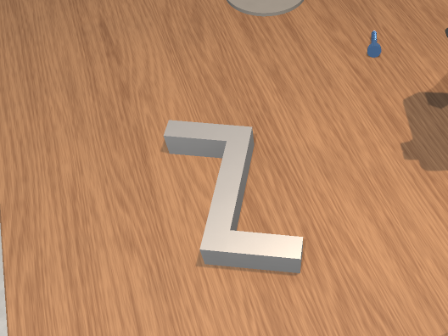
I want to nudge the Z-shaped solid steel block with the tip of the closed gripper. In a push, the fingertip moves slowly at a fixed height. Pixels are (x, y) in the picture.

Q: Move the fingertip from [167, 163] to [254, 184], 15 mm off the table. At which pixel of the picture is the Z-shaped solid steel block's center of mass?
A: [229, 191]

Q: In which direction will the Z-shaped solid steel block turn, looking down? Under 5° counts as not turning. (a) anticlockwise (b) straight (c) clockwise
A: c
